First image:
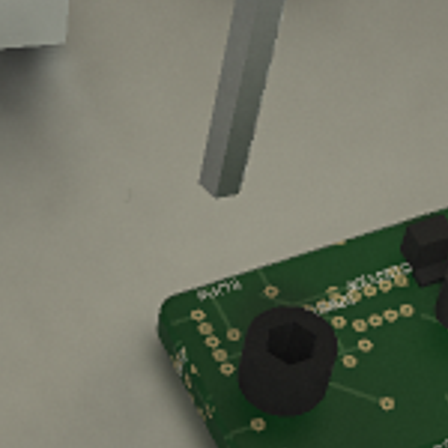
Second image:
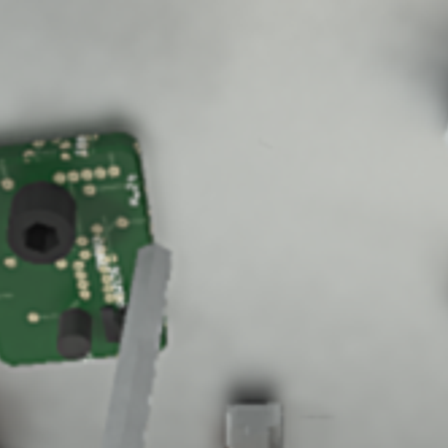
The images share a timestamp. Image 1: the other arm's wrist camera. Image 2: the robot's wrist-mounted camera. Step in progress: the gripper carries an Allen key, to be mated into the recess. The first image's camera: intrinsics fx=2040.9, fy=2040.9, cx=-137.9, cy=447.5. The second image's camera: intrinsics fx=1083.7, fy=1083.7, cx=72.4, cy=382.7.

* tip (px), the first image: (221, 180)
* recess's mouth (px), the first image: (291, 343)
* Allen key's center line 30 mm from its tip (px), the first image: (250, 48)
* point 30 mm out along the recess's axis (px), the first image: (327, 205)
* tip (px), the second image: (155, 256)
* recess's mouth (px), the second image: (40, 238)
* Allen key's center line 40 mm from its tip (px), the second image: (126, 425)
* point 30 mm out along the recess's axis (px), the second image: (28, 352)
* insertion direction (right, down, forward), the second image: [0.05, -0.71, 0.70]
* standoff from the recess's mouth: 1.16 cm
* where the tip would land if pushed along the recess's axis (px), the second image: (155, 215)
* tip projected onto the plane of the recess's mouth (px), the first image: (211, 232)
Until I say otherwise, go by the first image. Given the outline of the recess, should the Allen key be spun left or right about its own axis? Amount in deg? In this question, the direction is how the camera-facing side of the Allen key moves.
right, 9°
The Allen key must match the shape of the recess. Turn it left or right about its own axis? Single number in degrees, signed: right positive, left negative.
9
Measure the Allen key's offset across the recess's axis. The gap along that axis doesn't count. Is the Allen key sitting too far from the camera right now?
Yes
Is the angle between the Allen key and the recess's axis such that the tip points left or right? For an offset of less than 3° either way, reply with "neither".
neither
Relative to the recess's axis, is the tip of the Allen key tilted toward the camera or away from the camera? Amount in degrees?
away, 6°
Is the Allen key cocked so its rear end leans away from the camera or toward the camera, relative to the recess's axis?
toward
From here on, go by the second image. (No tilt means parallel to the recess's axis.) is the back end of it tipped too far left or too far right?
left
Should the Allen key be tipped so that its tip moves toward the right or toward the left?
Its tip should move toward the left.
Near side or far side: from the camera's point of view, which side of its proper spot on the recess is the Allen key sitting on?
Near side
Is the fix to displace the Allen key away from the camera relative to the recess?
Yes
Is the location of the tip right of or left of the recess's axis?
right
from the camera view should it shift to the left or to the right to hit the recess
to the left
